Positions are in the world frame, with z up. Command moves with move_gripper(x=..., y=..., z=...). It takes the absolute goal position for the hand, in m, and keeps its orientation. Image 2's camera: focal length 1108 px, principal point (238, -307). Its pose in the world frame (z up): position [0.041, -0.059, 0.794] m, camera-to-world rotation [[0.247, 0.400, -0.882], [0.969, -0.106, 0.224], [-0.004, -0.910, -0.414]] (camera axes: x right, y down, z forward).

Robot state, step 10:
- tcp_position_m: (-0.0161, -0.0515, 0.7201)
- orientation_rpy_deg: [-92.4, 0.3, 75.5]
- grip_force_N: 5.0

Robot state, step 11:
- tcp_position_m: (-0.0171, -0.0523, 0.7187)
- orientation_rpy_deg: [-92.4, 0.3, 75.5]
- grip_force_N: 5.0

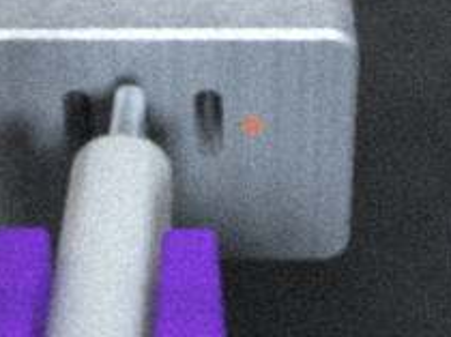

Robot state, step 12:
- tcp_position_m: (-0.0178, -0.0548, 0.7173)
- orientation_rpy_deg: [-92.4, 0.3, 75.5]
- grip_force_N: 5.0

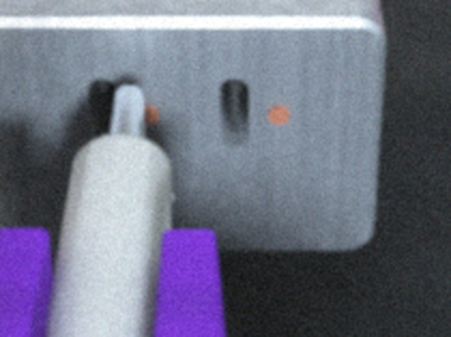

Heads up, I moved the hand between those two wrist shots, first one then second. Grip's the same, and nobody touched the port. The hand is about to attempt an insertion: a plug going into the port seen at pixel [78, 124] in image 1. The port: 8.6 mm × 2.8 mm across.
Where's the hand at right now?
(-0.0178, -0.0548, 0.7173)
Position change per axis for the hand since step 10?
(-0.0017, -0.0033, -0.0028)
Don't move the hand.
move_gripper(x=-0.0178, y=-0.0548, z=0.7173)
